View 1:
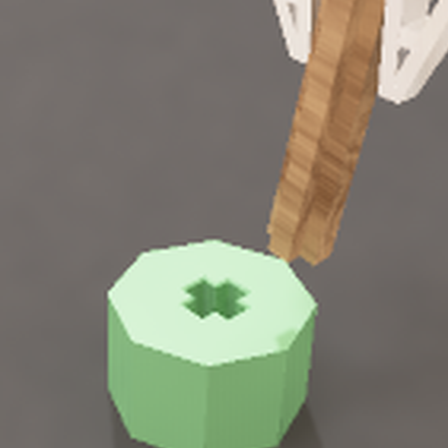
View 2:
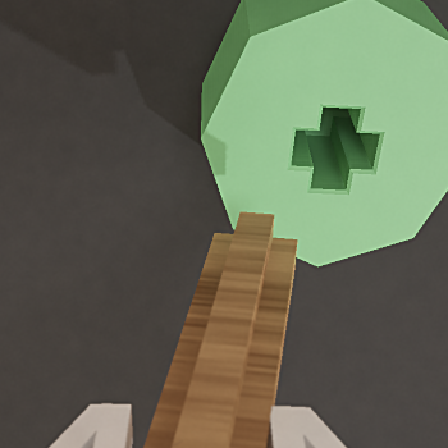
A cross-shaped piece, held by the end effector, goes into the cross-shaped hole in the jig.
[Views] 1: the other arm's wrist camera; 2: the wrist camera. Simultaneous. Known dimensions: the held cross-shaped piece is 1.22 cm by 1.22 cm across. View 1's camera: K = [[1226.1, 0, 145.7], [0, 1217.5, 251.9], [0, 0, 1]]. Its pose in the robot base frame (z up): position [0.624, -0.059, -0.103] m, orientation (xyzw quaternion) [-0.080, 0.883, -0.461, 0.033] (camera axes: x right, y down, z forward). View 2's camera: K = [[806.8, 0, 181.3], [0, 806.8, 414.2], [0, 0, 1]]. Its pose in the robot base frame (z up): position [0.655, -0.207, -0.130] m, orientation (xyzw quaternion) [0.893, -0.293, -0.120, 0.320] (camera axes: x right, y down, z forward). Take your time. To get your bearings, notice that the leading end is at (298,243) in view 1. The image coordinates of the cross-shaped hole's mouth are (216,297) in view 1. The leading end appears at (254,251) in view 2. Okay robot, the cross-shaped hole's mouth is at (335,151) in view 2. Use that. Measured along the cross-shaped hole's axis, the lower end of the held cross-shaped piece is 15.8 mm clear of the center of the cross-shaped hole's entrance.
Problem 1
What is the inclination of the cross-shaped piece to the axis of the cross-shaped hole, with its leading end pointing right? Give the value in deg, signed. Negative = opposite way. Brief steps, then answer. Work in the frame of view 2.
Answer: Leading end at (254,251)
30 mm back along its center line: (227,367)
If it were straight, that would be at (265,372)
The difference has a component of 35.8 px left
At about 8.3 px/mm, that's 35.8 / 8.3 = 4.3 mm
Its back end leans asin(4.3 / 30) = 8° that way, so its leading end points right
=> 8
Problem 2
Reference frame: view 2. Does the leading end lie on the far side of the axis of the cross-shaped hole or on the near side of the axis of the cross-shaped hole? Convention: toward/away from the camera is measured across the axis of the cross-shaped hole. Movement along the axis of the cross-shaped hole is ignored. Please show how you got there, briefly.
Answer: View 2: leading end at (254,251), cross-shaped hole at (335,151)
View 1: leading end at (298,243), cross-shaped hole at (216,297)
Let g be the gap along the axis, d the offset away from view 2's camera, and s the offset to the right in view 2
s ≈ -14.6 mm
In view 2 it looks 9.5 mm out along the axis: 0.4 g + 0.91 d + 0.12 s = 9.5
In view 1 it looks 11.6 mm out along the axis: 0.8 g + 0.53 d + 0.27 s = 11.6
Solving: g = 15.9 mm, d = 5.4 mm
=> far side
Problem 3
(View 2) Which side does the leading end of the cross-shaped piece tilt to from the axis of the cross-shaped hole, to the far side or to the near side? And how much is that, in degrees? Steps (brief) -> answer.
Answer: Leading end at (254,251)
30 mm back along its center line: (227,367)
If it were straight, that would be at (265,372)
The difference has a component of 10.9 px to the near side
At about 6.69 px/mm, that's 10.9 / 6.69 = 1.6 mm
Its back end leans asin(1.6 / 30) = 3° that way, so its leading end points to the far side
=> far side, 3°
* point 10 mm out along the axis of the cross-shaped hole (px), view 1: (218,258)
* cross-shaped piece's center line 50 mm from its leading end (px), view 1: (355,24)
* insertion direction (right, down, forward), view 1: [-0.01, 0.82, 0.57]
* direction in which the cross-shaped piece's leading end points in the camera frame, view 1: [-0.11, 0.74, 0.67]
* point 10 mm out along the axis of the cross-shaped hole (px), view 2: (343,178)
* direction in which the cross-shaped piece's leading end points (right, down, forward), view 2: [0.18, -0.62, 0.76]
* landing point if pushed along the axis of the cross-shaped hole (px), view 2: (250,204)
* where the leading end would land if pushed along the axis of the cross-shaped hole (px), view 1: (291,307)
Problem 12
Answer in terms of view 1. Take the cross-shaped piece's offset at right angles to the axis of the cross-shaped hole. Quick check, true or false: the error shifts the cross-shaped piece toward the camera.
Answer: True
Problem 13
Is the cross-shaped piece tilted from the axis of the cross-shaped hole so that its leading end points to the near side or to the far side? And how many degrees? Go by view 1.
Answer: far side, 6°
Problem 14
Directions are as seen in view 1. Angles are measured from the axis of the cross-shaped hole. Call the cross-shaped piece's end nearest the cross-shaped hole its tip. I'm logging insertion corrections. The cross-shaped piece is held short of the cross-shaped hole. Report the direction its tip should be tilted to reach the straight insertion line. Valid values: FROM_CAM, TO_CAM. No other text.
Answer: TO_CAM
